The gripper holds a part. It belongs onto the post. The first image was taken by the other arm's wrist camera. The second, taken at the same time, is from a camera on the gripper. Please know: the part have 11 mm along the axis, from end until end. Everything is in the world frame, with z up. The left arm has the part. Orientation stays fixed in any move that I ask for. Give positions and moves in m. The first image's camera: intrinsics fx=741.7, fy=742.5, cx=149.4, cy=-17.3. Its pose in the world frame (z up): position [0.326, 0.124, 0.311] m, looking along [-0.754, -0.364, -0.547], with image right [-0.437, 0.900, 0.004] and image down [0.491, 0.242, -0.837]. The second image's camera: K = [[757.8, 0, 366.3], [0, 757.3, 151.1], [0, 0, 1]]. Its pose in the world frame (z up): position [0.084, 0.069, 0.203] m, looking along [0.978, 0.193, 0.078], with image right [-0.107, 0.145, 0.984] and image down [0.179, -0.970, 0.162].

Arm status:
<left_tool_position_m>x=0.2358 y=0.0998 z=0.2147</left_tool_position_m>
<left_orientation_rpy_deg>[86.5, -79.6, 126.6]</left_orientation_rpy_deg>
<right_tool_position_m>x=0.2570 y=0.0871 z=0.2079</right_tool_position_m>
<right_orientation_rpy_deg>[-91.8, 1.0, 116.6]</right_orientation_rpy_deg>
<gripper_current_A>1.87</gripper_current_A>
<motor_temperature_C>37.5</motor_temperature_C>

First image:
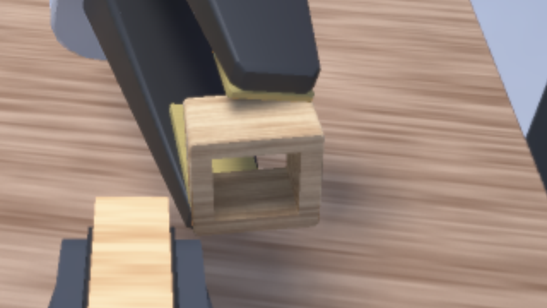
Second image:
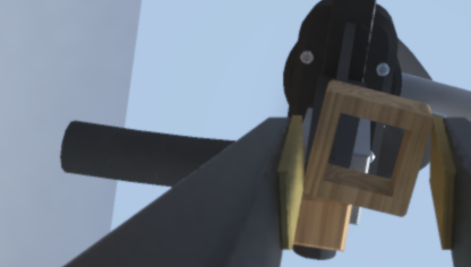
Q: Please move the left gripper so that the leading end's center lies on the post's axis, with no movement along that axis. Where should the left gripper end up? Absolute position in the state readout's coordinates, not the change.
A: x=0.2454 y=0.0812 z=0.2081
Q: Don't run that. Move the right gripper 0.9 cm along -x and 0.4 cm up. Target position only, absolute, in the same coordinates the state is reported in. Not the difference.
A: x=0.2480 y=0.0871 z=0.2119
